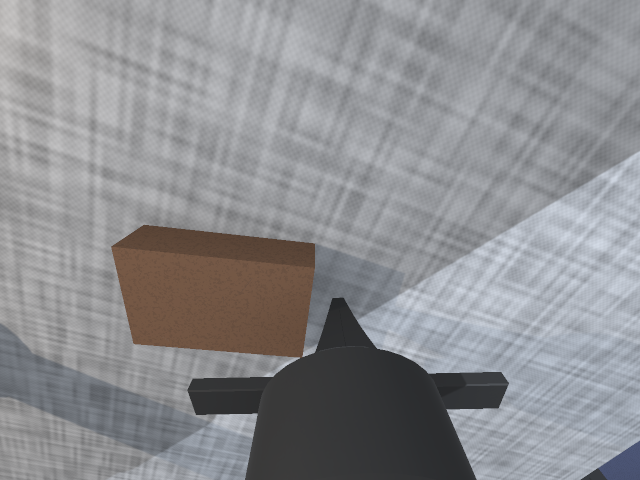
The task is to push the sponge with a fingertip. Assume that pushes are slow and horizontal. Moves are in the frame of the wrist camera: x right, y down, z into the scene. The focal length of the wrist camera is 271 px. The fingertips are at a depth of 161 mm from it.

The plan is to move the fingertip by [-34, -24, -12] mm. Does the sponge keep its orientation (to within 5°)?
No.
